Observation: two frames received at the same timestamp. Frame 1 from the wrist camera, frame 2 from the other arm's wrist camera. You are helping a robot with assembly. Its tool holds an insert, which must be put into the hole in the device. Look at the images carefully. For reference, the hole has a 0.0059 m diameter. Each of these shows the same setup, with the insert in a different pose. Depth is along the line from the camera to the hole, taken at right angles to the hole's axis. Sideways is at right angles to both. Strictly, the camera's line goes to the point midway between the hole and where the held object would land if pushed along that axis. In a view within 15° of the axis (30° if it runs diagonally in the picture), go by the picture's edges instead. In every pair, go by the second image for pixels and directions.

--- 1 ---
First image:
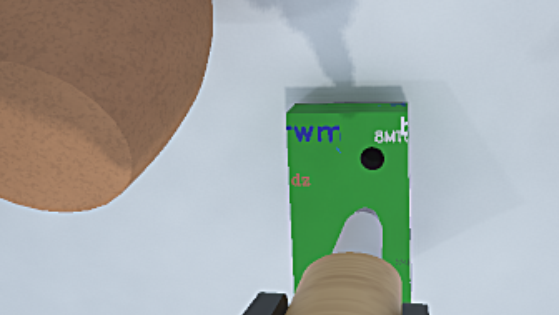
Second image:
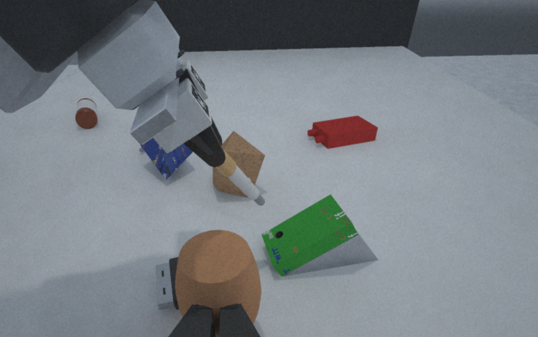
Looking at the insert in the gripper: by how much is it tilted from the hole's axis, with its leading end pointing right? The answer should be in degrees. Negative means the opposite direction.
5
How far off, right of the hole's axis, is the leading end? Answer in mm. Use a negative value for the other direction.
3.7

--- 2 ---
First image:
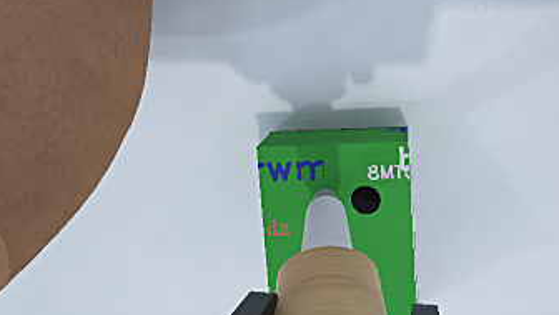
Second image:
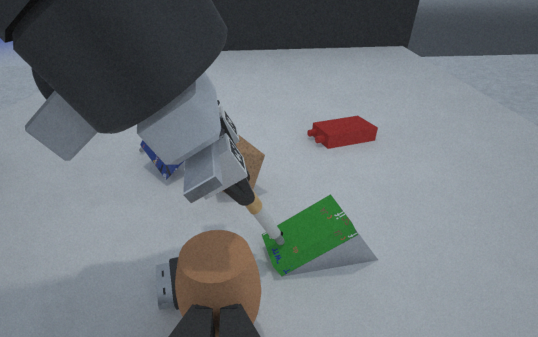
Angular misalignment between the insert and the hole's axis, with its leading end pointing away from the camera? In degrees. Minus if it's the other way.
-8
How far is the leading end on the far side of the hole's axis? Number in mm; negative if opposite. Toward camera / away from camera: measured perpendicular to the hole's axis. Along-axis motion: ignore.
-7.7

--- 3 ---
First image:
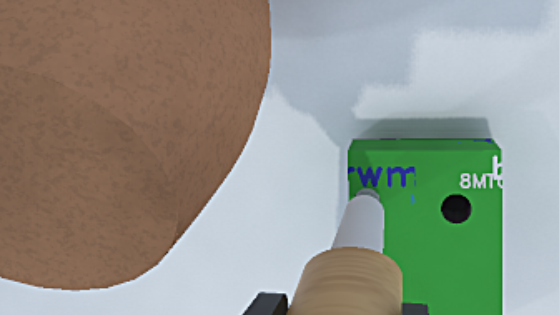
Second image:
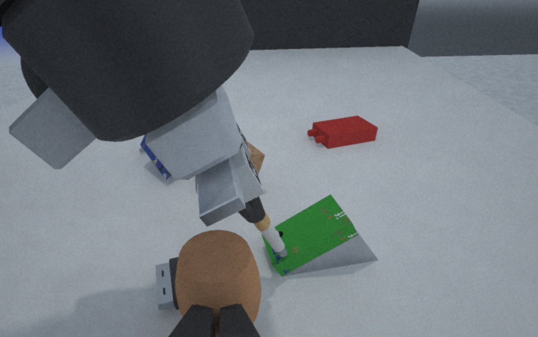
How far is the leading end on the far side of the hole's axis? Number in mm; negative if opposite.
-16.4
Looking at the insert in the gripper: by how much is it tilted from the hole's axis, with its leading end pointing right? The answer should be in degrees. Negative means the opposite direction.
-4

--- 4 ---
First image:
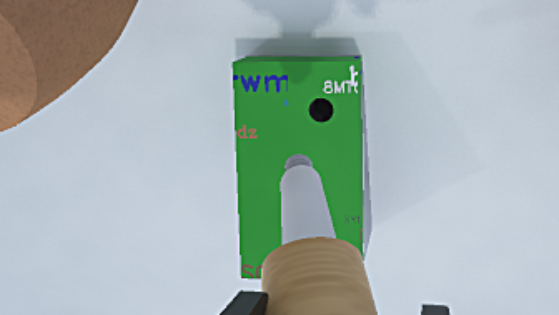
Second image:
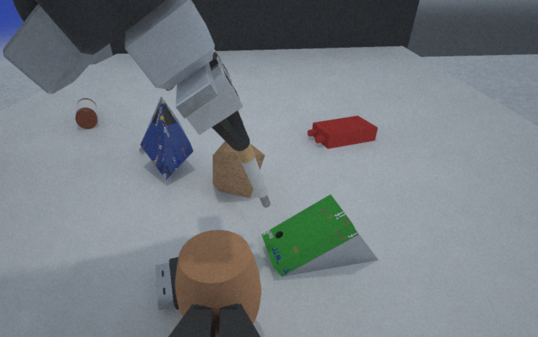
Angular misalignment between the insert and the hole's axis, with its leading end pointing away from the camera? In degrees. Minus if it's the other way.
-12
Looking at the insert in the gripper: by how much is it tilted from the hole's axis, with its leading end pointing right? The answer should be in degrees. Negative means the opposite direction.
-13
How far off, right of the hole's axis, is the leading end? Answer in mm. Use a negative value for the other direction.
5.1

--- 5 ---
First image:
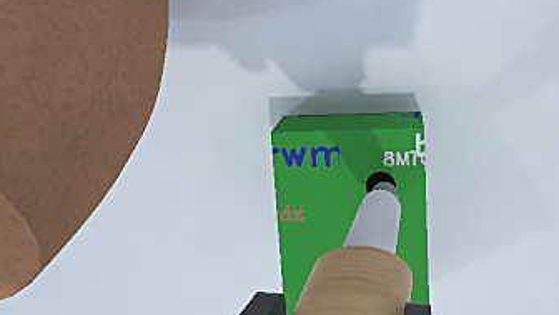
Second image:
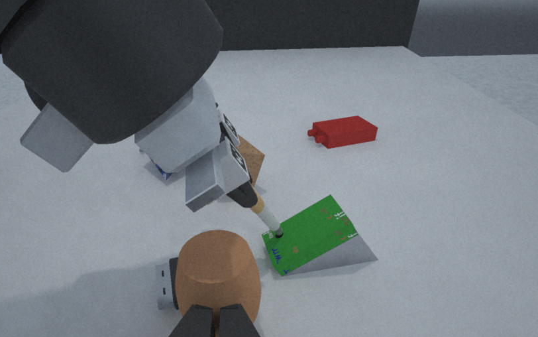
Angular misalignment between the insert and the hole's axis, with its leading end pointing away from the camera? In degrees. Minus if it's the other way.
5
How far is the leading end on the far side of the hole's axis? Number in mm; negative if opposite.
0.6
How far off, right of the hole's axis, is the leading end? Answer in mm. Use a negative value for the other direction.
1.3

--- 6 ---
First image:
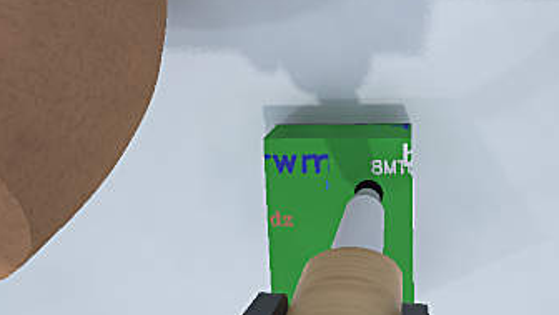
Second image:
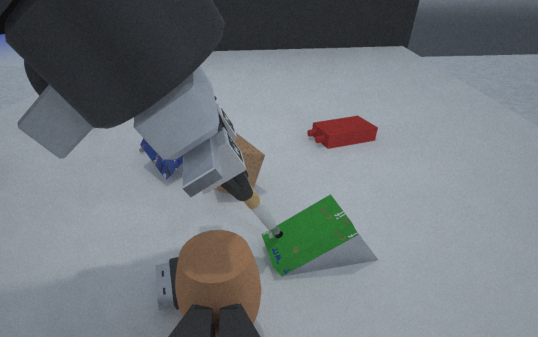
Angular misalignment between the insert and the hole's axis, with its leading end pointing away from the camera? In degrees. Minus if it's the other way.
0
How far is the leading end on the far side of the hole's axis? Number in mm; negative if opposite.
0.0
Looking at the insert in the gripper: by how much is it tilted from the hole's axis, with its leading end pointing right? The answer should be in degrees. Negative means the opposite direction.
0
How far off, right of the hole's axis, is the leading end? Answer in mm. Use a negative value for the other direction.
0.0
